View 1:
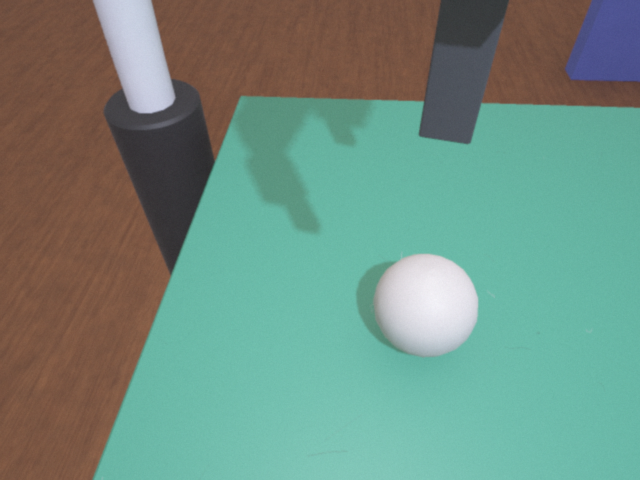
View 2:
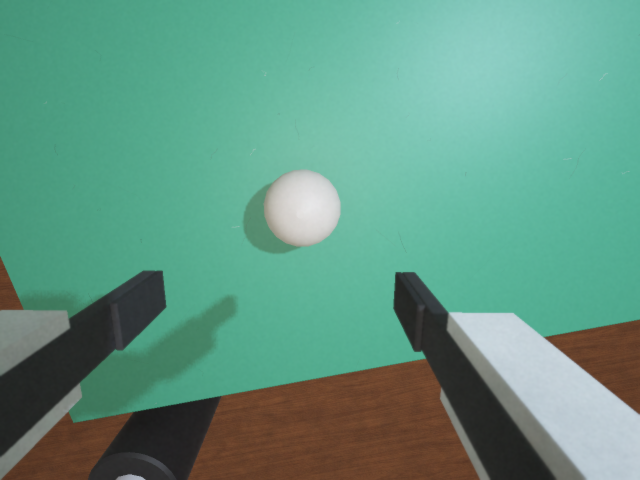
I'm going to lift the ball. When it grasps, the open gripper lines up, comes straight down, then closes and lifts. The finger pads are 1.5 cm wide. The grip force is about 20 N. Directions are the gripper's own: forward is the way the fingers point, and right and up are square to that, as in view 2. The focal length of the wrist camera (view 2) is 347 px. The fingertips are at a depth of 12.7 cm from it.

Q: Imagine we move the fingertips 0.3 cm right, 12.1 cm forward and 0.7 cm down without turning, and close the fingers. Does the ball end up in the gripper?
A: No.
